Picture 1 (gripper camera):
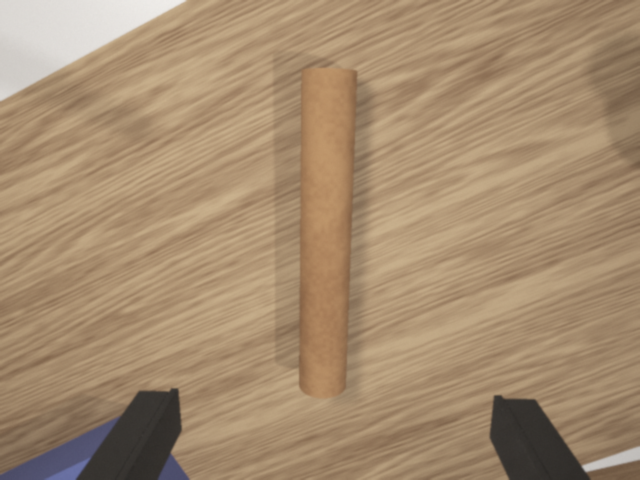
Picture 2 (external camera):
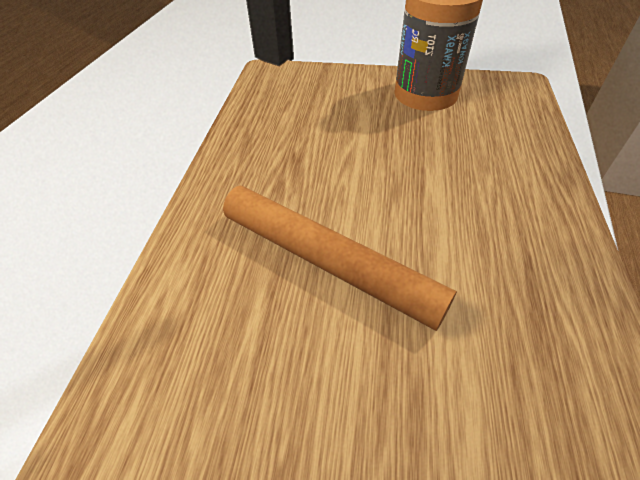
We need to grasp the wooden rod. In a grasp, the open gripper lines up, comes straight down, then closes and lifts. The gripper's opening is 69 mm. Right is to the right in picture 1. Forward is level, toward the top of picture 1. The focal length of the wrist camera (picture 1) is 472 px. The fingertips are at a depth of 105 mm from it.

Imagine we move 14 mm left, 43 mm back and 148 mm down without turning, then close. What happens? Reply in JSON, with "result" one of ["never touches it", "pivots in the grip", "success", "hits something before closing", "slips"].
{"result": "success"}

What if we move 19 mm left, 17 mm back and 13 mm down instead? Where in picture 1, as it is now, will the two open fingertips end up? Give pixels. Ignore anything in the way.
(129, 433) and (393, 439)

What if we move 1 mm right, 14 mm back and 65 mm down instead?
(244, 334) and (434, 338)

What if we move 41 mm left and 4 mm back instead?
(7, 419) and (306, 426)
